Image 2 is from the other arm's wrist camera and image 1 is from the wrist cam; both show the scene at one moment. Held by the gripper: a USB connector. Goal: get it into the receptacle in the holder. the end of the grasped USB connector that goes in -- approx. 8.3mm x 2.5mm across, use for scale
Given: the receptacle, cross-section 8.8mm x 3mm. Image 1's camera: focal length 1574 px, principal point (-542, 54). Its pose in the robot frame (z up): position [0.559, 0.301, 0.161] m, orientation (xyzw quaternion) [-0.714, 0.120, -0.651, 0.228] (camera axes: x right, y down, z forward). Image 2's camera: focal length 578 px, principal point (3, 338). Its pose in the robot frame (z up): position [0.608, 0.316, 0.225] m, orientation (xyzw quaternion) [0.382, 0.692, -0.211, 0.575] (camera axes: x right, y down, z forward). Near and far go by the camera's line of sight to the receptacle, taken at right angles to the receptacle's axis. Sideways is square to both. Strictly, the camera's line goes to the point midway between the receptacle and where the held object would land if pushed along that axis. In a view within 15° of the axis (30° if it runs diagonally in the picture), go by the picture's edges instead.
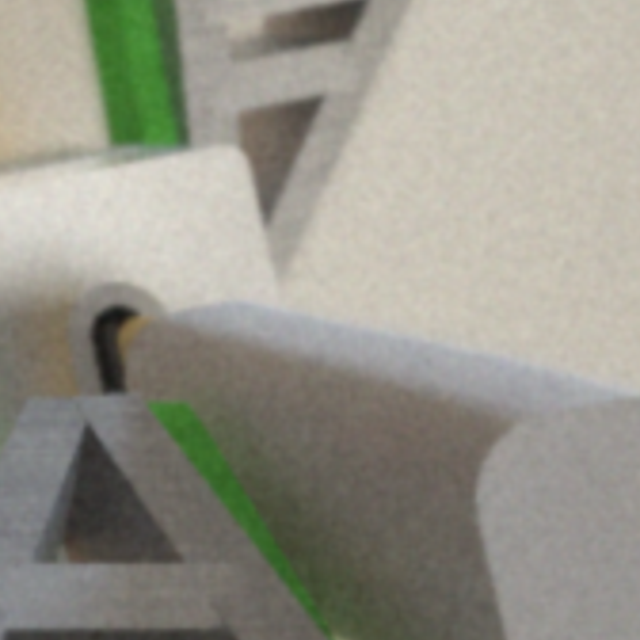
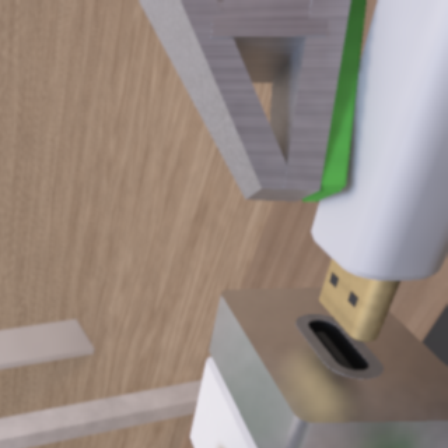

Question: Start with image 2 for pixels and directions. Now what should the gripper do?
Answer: It's lined up and straight, so slide it straight in.
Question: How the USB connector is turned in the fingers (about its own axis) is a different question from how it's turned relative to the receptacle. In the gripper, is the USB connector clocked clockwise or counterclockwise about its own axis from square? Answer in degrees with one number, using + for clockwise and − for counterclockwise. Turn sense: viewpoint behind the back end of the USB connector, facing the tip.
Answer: -11
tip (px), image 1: (155, 399)
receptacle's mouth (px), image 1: (132, 390)
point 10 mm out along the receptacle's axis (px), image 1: (220, 424)
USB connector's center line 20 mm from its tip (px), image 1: (384, 489)
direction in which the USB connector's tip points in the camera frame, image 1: [0.03, 0.06, 1.00]
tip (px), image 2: (346, 319)
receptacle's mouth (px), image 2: (336, 344)
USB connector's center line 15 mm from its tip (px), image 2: (401, 164)
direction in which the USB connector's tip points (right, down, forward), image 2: [0.03, 0.83, 0.56]
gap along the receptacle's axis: 3.0 mm
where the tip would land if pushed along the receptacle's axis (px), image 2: (336, 344)
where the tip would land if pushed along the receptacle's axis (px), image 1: (132, 390)
